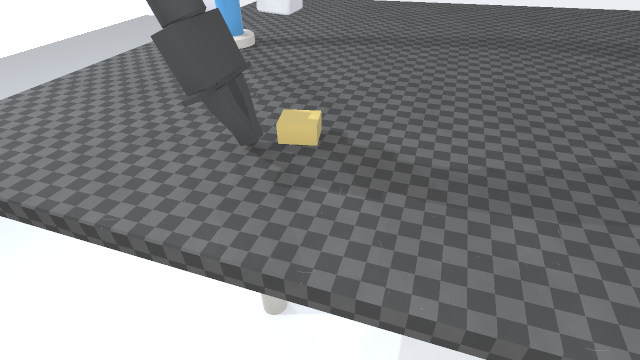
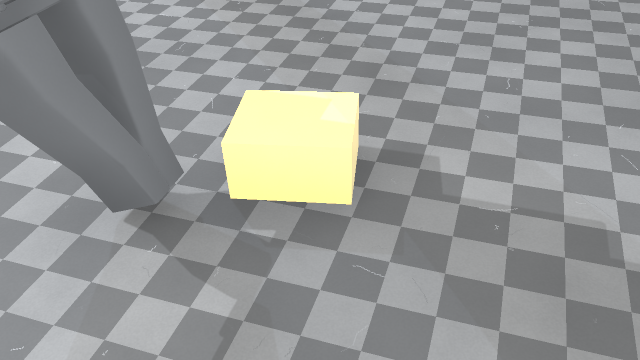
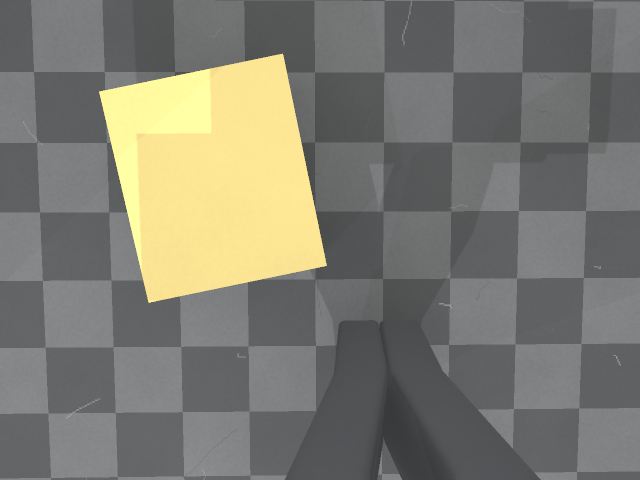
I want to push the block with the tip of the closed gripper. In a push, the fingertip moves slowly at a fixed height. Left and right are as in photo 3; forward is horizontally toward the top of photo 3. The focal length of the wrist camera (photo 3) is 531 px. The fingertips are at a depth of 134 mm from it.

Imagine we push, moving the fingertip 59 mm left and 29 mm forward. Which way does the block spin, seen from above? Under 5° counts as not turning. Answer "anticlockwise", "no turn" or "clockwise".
clockwise

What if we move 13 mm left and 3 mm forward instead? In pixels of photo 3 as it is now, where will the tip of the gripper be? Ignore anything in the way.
[324, 347]
